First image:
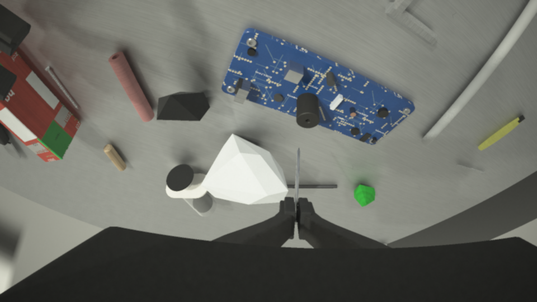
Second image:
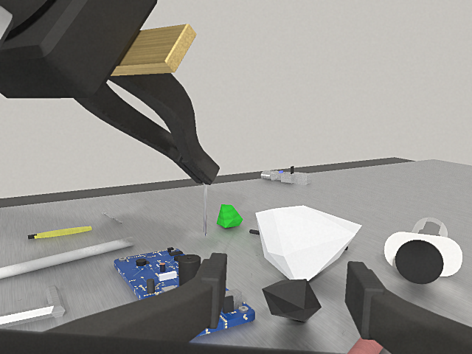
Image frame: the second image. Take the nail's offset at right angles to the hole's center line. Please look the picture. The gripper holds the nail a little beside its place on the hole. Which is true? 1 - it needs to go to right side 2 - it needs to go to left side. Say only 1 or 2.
2

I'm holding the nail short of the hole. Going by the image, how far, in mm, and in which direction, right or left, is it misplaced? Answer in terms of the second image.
9.8 mm, right

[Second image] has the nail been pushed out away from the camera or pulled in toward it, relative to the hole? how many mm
pushed out away from the camera, 4.0 mm

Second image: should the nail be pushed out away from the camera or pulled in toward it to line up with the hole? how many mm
pulled in toward the camera, 4.0 mm

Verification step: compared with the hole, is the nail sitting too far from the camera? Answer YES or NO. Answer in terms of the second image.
YES
